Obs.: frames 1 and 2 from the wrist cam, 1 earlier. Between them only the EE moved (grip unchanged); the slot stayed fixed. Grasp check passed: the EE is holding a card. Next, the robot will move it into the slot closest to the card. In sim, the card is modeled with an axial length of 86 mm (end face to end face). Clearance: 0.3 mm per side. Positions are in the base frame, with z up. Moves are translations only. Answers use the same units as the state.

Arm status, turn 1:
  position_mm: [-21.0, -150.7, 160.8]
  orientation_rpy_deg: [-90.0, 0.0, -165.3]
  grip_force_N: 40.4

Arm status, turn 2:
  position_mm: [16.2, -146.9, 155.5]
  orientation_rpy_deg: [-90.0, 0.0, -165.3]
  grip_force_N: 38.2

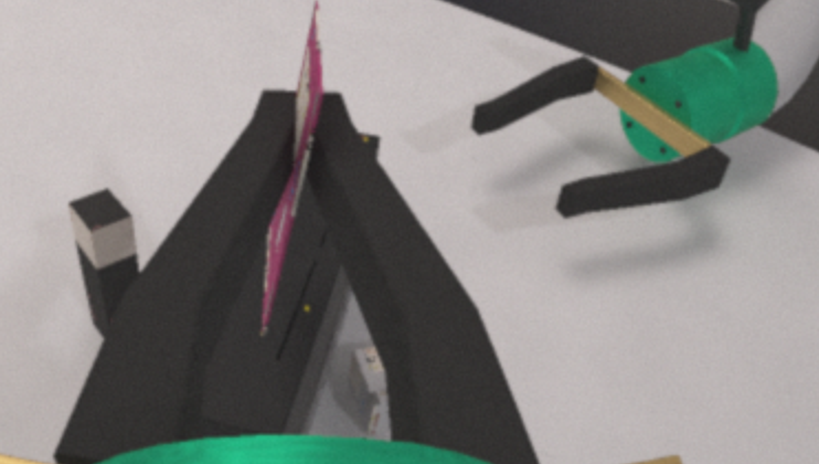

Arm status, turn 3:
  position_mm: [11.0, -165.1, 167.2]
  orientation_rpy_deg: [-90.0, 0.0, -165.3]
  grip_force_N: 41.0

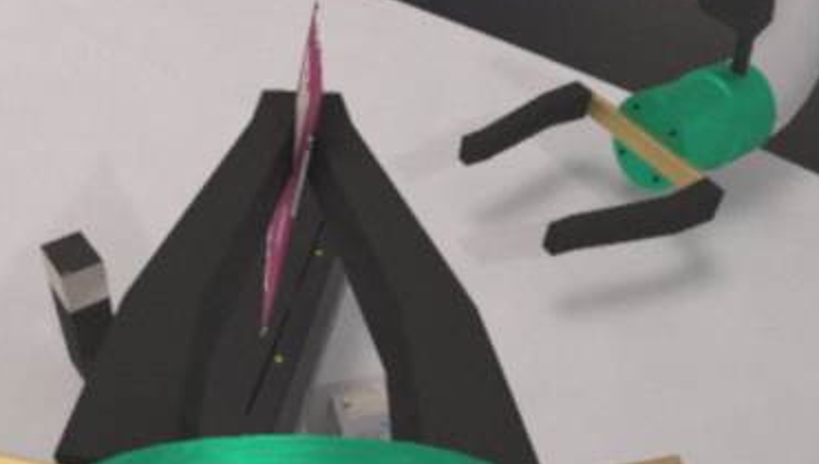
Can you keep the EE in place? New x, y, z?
[11.0, -165.1, 167.2]

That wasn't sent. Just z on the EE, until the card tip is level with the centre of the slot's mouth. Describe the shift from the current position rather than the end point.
[0.0, 0.0, -44.1]
